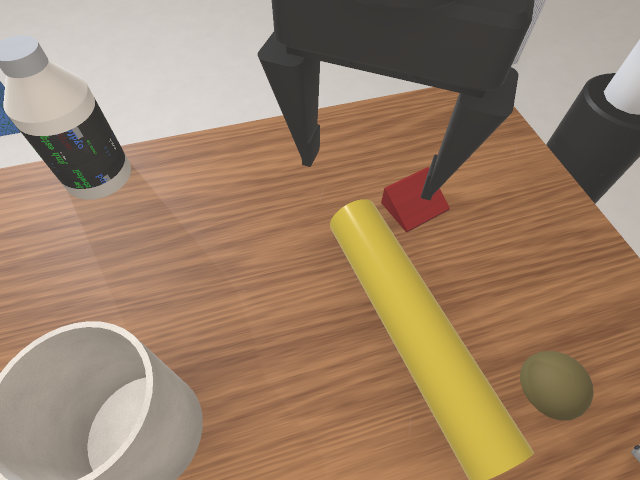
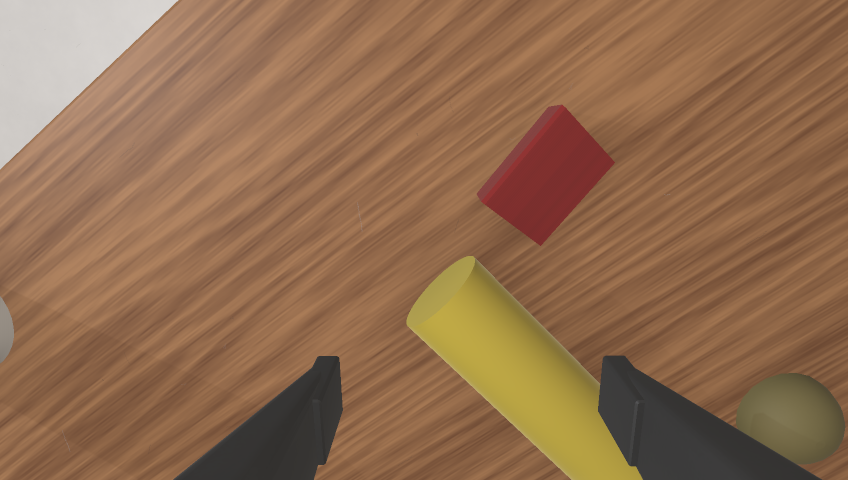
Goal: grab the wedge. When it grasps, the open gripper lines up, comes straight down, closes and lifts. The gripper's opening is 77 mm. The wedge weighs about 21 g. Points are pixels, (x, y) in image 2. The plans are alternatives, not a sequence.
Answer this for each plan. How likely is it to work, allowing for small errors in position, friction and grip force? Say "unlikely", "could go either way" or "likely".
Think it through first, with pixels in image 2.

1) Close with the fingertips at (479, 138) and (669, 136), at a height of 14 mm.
Way in: clear.
The fingers overlap it by 8 mm from their tips.
They meet a corner or a slope.
That's too steep for friction to hold.
Answer: unlikely

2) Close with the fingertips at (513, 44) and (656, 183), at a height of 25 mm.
Way in: clear.
Between the pads: nothing. They close 4 mm short of it.
Answer: unlikely
